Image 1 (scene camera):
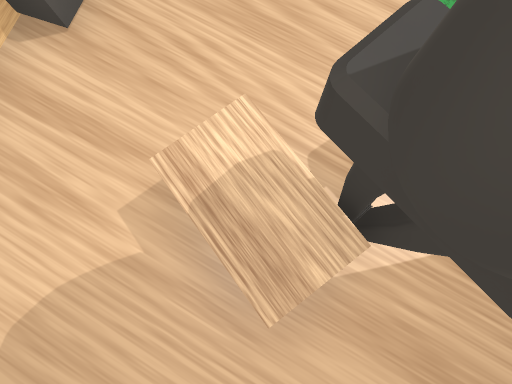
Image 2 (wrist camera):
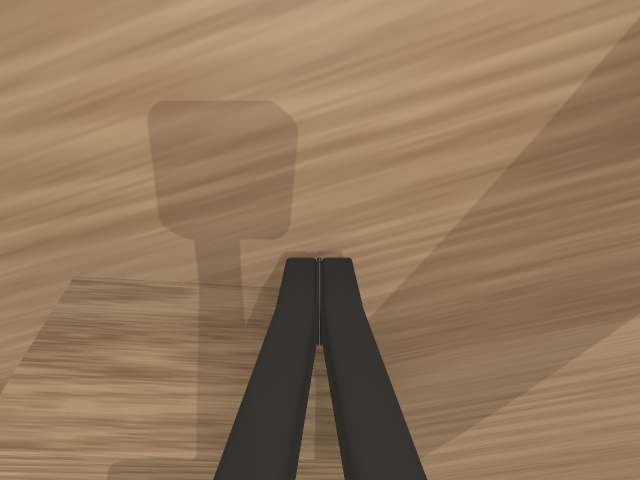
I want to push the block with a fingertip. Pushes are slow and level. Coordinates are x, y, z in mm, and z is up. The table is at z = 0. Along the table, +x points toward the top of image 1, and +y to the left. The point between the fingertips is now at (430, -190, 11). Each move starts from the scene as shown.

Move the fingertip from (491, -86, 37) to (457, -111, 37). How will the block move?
It slides along with almost no turn.

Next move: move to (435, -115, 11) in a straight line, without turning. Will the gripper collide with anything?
Yes.
